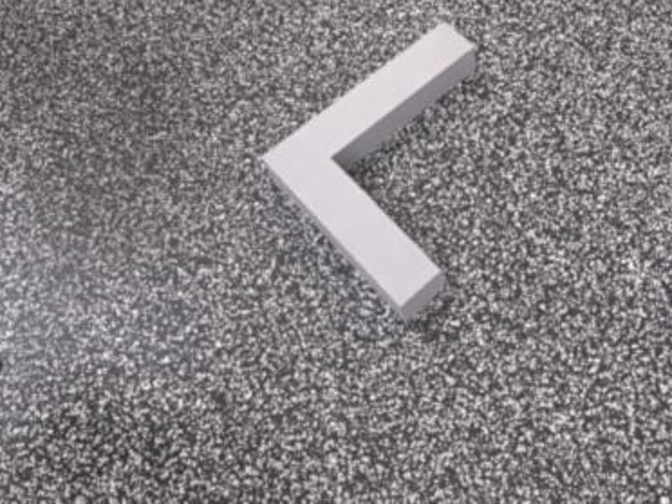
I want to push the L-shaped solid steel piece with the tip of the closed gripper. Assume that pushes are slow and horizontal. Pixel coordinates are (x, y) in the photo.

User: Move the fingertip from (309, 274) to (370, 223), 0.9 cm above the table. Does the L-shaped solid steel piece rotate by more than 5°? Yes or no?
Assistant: Yes
